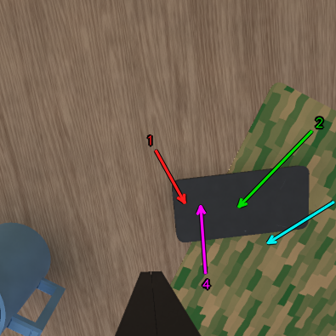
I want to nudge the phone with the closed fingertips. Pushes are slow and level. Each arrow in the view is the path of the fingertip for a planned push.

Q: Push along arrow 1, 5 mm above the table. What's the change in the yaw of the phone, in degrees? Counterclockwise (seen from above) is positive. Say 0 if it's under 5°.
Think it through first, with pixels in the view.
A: The push goes from (156, 150) to (184, 202).
In the view, it goes mostly down.
The center of mass is at (240, 204).
The push's line passes left of the center of mass.
Pushing down, left of the center of mass, turns it counterclockwise.
Answer: 13
